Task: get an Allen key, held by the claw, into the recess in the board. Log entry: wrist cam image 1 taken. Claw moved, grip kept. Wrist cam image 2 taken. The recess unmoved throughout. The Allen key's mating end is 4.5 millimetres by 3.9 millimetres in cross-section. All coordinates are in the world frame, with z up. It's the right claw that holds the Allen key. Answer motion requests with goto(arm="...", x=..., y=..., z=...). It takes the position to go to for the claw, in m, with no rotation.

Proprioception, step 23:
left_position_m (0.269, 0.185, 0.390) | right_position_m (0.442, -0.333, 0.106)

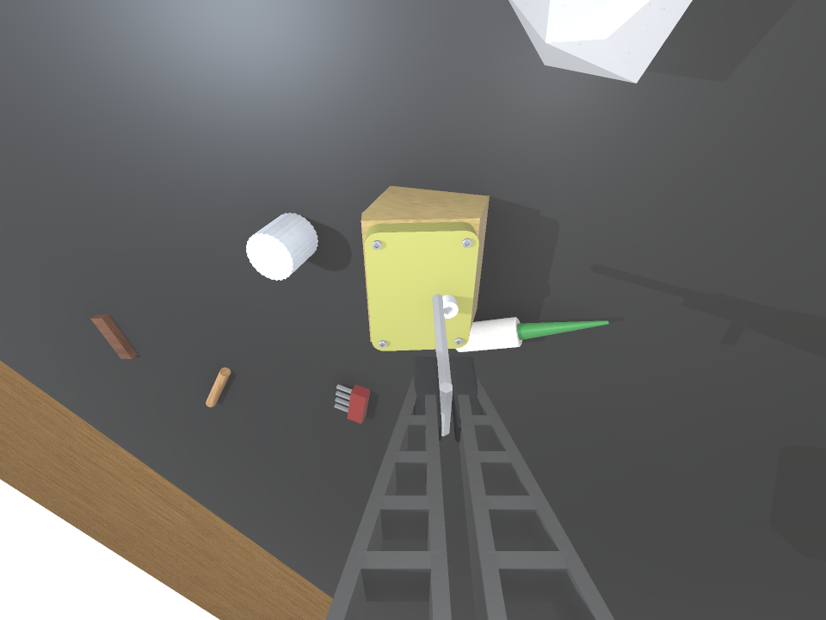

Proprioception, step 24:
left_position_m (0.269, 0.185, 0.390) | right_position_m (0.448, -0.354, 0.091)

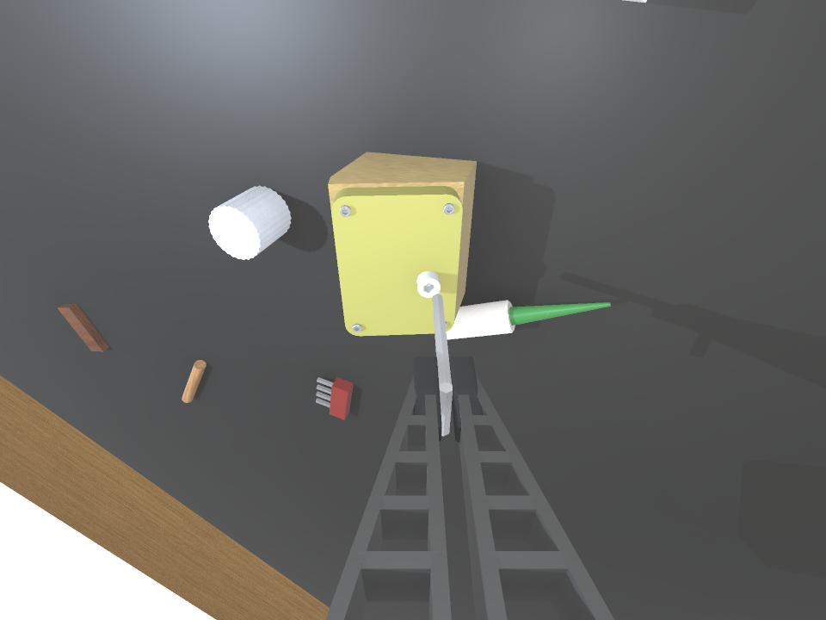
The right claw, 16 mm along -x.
goto(arm="right", x=0.432, y=-0.354, z=0.091)
